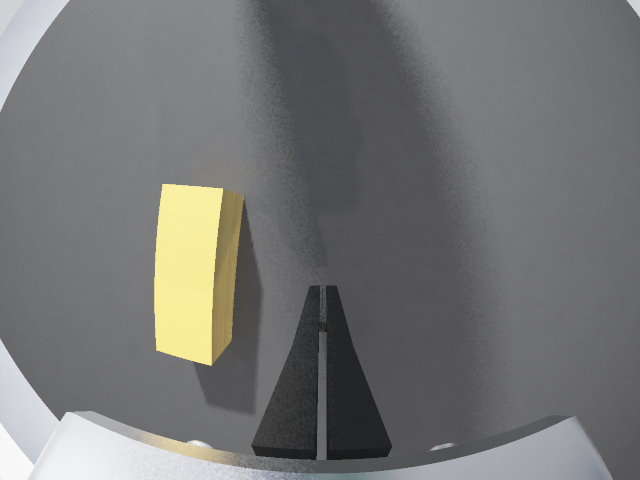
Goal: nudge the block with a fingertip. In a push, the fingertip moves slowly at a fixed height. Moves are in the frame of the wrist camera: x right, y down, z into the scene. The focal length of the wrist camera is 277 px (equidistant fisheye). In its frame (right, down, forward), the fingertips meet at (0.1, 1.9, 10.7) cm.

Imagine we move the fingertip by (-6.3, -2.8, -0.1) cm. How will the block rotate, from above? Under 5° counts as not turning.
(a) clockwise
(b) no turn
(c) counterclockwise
c

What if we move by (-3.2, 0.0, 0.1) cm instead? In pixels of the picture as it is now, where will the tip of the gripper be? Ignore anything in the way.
(243, 287)
